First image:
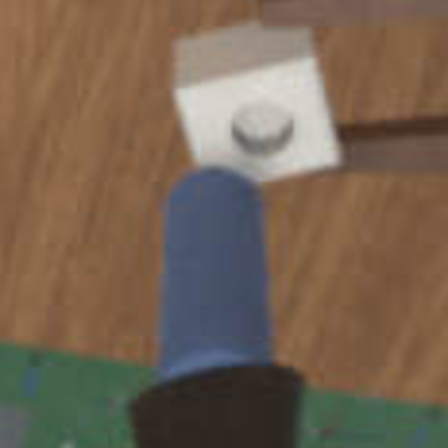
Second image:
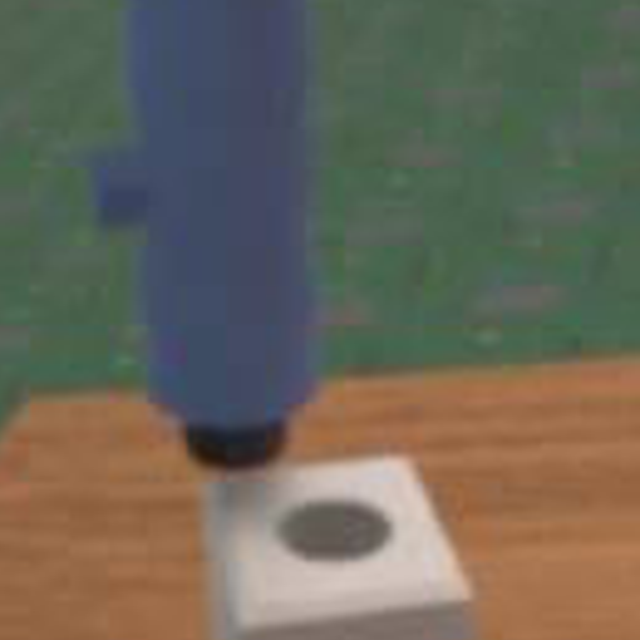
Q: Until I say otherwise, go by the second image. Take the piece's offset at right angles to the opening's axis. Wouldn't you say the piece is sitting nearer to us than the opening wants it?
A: No

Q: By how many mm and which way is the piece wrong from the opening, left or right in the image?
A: 8.1 mm left

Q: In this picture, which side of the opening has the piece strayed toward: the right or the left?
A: It has strayed toward the left.
